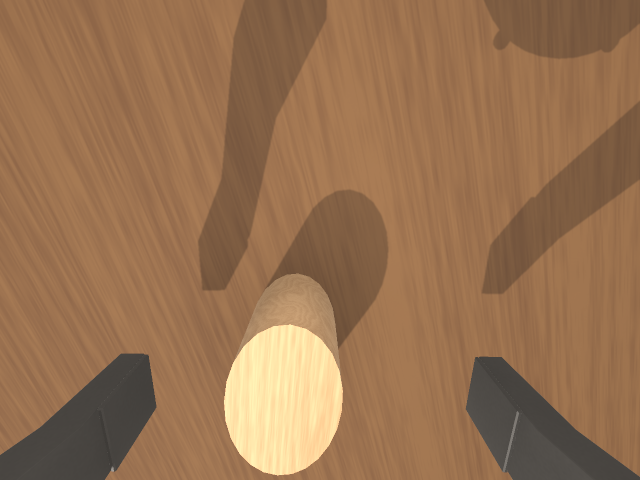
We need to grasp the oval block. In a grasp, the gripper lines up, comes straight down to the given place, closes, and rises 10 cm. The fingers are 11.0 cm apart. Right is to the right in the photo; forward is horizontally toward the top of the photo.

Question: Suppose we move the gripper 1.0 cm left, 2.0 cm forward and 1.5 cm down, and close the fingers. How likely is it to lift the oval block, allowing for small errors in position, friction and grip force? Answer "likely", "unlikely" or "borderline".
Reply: likely

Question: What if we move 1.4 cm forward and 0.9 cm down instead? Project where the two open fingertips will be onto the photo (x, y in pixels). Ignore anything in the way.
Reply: [160, 331] and [462, 334]

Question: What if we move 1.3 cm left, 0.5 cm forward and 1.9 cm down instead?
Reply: [142, 337] and [416, 340]

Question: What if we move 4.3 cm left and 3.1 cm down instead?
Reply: [91, 331] and [341, 334]

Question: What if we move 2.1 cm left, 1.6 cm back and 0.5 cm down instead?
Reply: [110, 406] and [402, 408]
